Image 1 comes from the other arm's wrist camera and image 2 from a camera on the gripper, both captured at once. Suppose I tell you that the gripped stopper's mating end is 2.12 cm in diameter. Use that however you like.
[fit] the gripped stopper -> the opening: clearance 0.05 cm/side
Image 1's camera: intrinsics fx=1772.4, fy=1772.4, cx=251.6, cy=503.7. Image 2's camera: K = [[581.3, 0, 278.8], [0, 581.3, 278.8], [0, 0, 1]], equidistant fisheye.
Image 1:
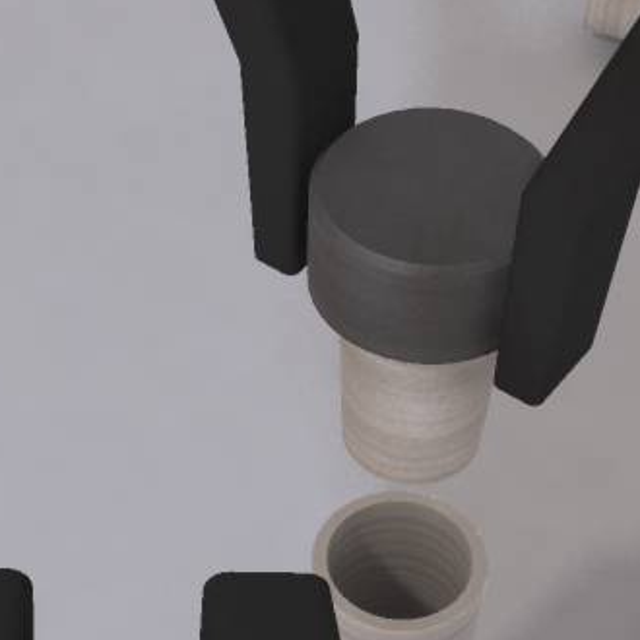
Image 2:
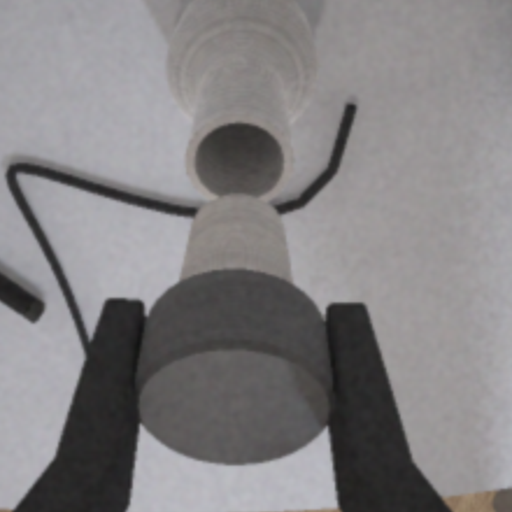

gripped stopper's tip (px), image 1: [411, 431]
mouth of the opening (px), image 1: [399, 559]
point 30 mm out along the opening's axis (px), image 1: [411, 431]
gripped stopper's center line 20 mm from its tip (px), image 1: [420, 330]
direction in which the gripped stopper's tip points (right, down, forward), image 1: [0.01, 0.62, 0.79]
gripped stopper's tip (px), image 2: [237, 234]
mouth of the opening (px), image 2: [239, 163]
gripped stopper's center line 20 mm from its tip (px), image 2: [235, 300]
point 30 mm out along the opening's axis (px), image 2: [237, 235]
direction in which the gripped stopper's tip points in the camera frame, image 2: [-0.04, -0.64, 0.77]
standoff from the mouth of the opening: 30.0 mm
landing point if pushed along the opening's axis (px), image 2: [239, 163]
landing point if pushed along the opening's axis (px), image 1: [399, 558]
